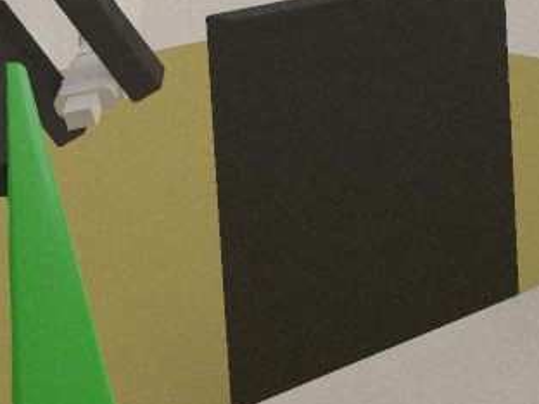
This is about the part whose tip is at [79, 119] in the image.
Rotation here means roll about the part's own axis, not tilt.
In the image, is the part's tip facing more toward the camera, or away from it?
Toward
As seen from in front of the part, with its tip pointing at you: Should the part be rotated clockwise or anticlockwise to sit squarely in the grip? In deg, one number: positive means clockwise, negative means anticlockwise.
-19.3
